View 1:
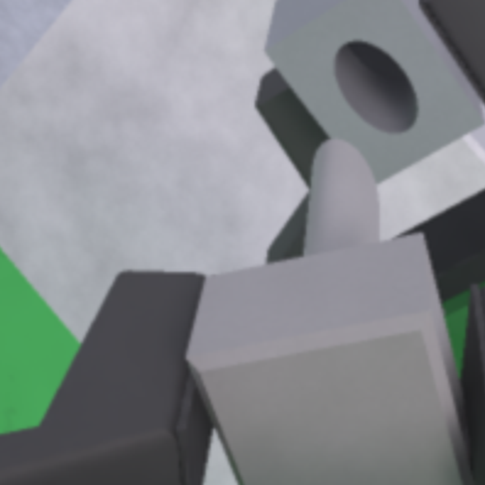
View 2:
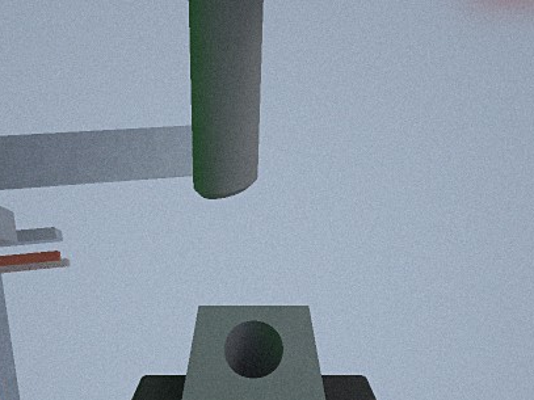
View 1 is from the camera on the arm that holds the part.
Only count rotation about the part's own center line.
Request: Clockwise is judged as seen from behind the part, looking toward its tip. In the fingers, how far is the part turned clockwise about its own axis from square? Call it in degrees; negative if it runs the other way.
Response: -16
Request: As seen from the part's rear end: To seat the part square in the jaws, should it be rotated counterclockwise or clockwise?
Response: Clockwise
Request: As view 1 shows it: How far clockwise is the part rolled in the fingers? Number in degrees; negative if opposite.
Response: -16
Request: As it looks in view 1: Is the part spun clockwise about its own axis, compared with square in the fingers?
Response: No
